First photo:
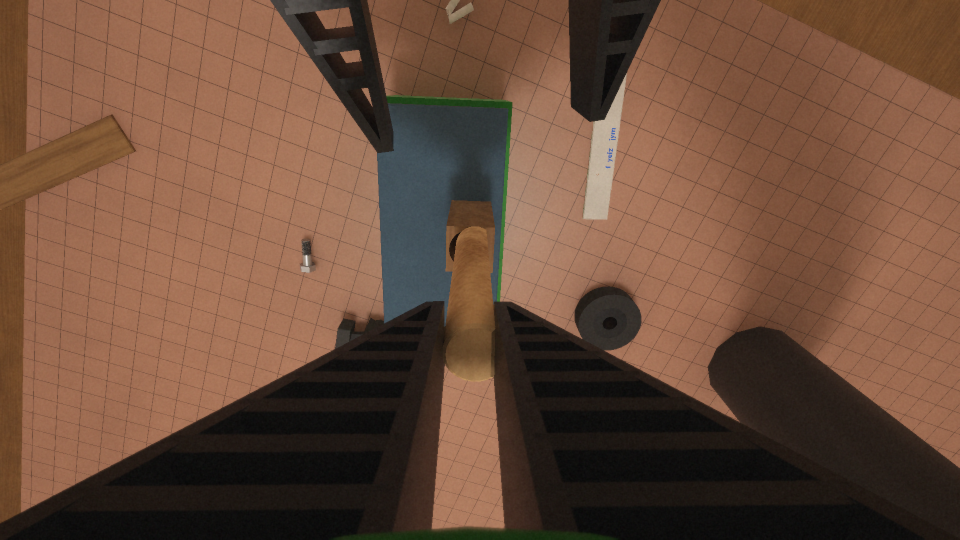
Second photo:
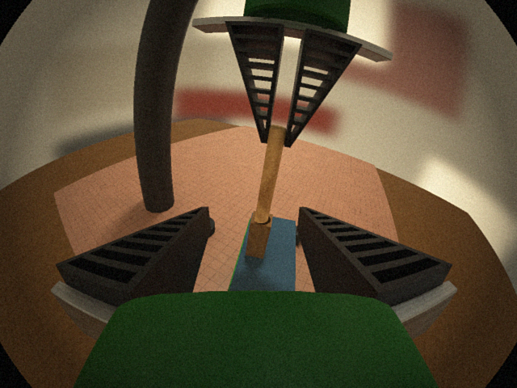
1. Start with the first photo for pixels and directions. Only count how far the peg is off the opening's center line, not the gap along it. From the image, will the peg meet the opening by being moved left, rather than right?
Yes
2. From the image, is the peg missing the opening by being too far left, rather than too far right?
No
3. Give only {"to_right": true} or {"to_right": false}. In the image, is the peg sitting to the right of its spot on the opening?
{"to_right": true}
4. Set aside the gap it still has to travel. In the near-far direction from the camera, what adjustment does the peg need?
Move it farther from the camera.
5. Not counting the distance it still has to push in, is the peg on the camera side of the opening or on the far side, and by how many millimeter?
On the camera side, 3 mm.
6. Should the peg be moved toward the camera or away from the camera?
away from the camera
